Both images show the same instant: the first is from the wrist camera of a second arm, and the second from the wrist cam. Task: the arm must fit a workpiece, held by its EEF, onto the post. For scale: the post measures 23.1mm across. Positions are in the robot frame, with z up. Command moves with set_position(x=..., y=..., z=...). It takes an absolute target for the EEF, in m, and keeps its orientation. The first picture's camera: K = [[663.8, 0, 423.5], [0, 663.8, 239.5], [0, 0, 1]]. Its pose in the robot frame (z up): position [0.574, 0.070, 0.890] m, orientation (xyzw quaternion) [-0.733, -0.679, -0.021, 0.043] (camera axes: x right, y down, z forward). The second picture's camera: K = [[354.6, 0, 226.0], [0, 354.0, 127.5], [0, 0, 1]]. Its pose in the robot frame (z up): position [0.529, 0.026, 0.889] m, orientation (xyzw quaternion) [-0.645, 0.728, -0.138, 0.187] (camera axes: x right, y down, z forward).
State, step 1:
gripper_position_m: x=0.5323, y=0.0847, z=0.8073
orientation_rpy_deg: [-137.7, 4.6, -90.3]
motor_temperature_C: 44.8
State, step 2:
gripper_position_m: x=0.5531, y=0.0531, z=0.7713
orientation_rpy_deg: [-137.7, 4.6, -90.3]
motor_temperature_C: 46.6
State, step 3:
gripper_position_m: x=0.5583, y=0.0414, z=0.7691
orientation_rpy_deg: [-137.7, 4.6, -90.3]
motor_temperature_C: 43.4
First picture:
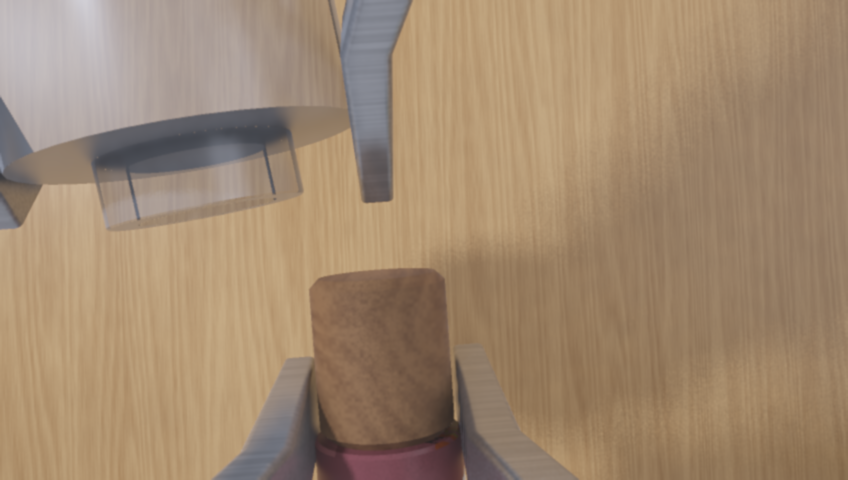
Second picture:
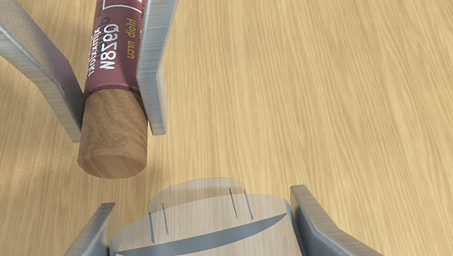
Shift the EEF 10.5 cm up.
set_position(x=0.5583, y=0.0414, z=0.8741)
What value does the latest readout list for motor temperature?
43.4 C
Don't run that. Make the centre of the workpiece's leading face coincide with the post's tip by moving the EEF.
set_position(x=0.5713, y=0.0694, z=0.7740)
